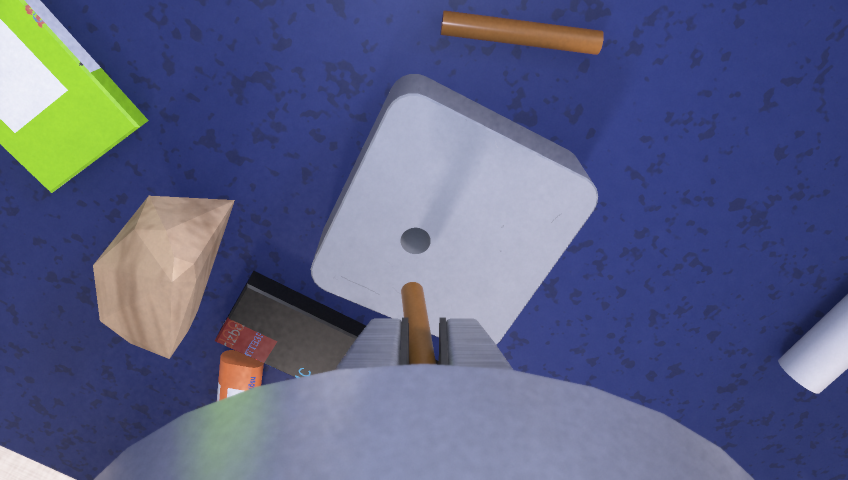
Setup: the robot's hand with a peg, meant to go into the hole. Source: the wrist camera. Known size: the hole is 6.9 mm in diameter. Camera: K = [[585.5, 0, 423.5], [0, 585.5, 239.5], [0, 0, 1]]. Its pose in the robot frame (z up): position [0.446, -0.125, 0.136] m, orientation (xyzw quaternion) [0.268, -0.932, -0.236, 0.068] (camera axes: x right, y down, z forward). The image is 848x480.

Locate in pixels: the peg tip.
(412, 291)

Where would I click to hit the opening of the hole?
(415, 241)

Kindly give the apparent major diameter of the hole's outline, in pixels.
30 px

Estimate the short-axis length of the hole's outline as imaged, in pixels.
26 px

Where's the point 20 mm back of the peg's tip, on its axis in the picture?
(420, 350)

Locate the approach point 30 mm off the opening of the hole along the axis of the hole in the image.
(413, 318)

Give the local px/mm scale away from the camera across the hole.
3.8

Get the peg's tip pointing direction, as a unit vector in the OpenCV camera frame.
[-0.10, -0.50, 0.86]

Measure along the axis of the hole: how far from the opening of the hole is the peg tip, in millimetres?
8.0 mm

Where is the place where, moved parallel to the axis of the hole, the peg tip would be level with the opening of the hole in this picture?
(412, 272)

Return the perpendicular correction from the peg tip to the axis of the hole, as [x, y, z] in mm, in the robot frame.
[3.9, -7.6, 0.0]

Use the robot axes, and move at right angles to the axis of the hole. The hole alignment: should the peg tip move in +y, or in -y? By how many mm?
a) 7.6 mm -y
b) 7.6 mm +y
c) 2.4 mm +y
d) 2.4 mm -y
a

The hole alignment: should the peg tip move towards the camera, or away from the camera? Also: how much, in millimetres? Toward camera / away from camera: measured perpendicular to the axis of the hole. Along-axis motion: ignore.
towards, 8.5 mm

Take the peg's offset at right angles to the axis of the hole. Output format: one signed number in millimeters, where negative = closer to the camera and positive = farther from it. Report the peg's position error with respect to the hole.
8.5

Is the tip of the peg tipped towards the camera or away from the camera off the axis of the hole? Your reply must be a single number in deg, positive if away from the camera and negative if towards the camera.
-2

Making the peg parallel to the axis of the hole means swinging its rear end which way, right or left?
left

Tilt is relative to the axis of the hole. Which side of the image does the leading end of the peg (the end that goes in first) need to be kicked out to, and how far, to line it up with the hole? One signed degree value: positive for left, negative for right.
-6°

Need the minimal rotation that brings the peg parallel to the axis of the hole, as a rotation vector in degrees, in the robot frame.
[-2, 6, 0]

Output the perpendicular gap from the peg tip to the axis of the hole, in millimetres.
8.5 mm
